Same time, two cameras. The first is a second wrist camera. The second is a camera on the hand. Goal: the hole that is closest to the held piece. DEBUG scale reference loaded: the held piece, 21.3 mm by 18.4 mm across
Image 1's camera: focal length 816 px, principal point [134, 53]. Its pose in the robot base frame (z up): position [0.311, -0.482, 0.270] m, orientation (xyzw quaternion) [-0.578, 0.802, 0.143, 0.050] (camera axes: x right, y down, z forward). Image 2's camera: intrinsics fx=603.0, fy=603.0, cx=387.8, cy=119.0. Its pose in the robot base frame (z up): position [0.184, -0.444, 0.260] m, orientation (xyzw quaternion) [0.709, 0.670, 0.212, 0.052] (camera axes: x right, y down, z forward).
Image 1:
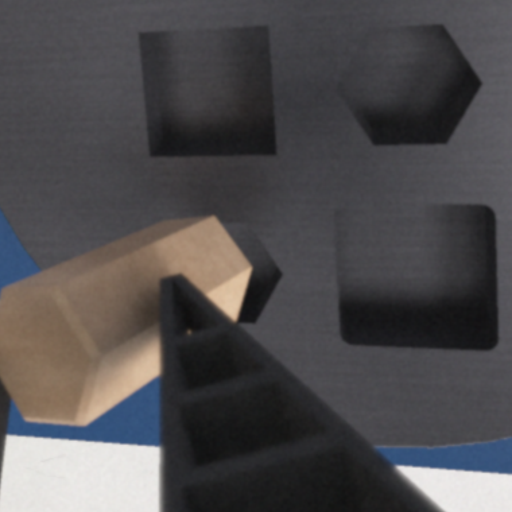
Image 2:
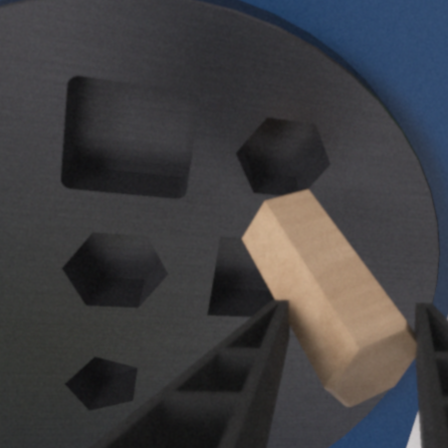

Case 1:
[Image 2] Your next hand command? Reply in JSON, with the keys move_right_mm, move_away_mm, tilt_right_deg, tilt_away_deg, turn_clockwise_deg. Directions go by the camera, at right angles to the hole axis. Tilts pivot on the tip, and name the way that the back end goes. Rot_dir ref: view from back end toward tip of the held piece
{"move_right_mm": 2.5, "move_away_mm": -8.5, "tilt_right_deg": -17, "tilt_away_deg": -13, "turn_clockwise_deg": 11}
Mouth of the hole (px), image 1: [221, 273]
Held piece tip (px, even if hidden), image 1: [201, 268]
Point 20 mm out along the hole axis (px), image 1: [204, 321]
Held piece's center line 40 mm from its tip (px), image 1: [55, 347]
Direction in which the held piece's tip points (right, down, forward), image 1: [0.57, -0.06, 0.82]
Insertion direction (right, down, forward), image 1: [0.25, -0.17, 0.95]
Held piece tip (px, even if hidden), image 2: [284, 223]
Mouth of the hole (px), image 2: [284, 158]
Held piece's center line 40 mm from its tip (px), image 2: [368, 352]
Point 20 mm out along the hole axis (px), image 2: [290, 195]
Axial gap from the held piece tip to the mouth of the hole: 17 mm
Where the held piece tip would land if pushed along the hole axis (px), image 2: [279, 189]
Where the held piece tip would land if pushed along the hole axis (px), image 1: [216, 231]
